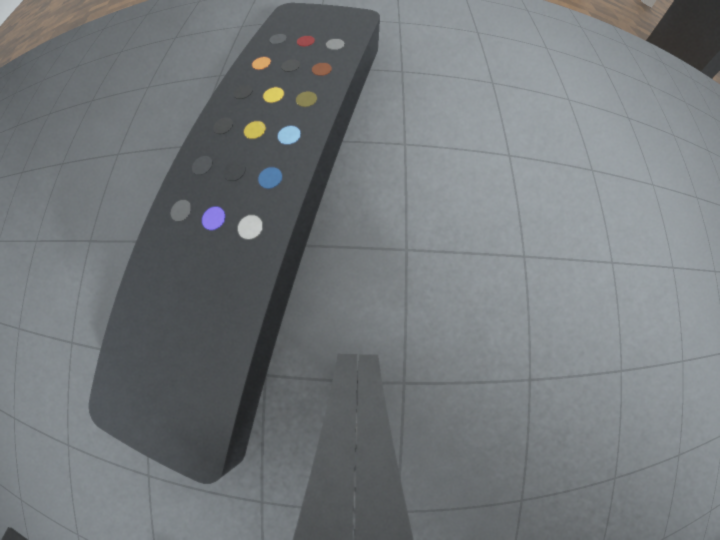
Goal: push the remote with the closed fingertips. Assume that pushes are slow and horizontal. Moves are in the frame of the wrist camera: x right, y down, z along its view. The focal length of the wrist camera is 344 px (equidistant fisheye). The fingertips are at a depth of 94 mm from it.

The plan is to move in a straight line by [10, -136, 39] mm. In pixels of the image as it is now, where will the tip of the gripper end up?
[380, 35]

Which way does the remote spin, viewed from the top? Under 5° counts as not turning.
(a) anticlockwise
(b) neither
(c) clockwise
b
